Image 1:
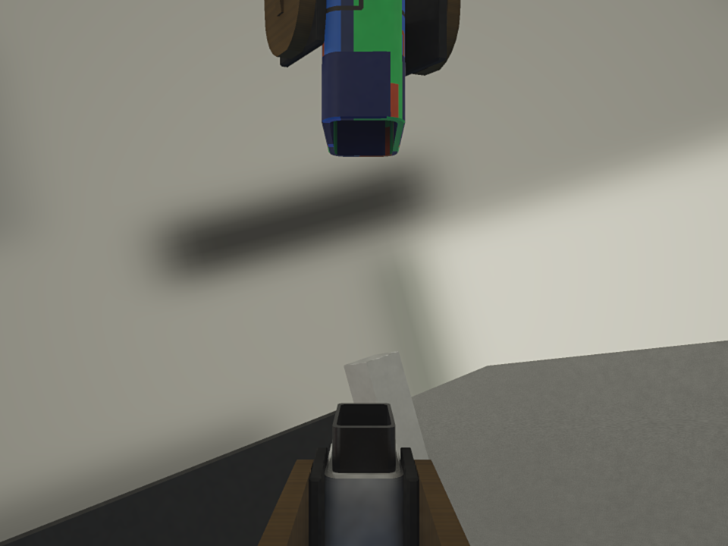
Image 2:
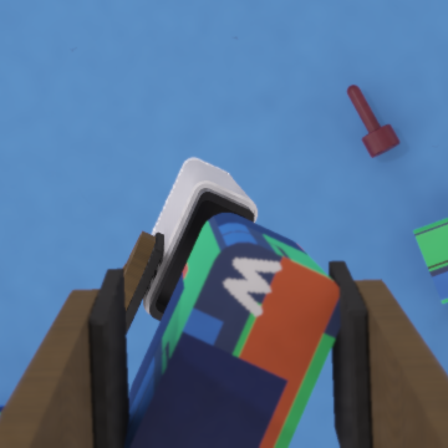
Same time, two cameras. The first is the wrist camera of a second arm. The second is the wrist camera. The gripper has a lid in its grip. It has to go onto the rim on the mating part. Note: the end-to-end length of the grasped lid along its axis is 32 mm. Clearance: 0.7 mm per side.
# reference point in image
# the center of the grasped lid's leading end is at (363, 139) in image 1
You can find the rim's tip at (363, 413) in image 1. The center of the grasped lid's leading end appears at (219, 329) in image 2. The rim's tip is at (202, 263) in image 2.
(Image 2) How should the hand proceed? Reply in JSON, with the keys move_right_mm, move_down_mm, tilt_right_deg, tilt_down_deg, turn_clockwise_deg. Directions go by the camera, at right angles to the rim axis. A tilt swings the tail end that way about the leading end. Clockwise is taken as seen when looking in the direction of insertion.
{"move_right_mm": 0.0, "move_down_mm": 0.2, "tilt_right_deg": 0, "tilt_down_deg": 0, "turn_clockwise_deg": 0}

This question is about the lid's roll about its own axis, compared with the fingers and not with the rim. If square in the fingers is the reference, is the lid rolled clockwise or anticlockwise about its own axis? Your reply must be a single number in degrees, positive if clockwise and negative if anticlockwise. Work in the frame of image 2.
26.9

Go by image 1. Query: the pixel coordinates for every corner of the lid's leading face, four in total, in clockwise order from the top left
(320, 118), (406, 118), (397, 157), (329, 157)

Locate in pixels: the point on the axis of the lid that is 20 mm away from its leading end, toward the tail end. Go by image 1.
(363, 51)

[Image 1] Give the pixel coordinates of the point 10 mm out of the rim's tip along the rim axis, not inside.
(363, 367)

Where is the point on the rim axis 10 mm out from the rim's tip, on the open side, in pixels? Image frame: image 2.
(204, 272)

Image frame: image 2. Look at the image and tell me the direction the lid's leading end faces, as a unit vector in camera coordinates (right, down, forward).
[-0.04, 0.10, 0.99]

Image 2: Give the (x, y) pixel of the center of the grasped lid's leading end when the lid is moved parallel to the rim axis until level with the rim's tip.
(202, 262)

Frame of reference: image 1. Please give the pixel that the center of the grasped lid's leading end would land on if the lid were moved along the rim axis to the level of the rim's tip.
(363, 413)
